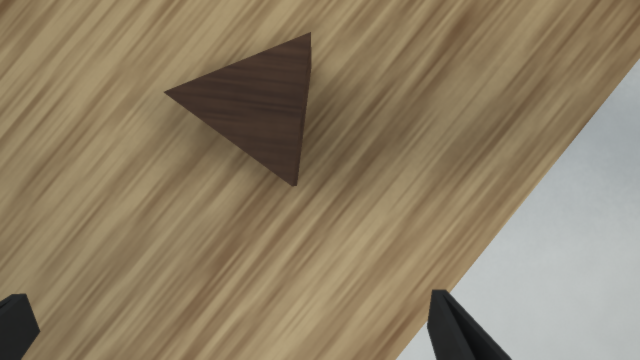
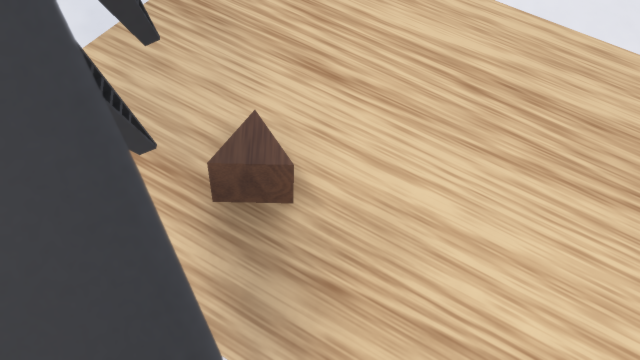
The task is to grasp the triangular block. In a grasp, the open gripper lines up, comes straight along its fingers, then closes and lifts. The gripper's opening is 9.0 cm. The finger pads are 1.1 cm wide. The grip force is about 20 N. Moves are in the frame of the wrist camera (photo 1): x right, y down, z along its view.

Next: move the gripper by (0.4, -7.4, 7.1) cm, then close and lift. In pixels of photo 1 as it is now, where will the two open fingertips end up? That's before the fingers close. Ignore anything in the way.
(167, 70) and (391, 70)

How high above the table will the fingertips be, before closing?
2.8 cm

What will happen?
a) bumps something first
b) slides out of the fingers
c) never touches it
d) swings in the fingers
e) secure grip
e
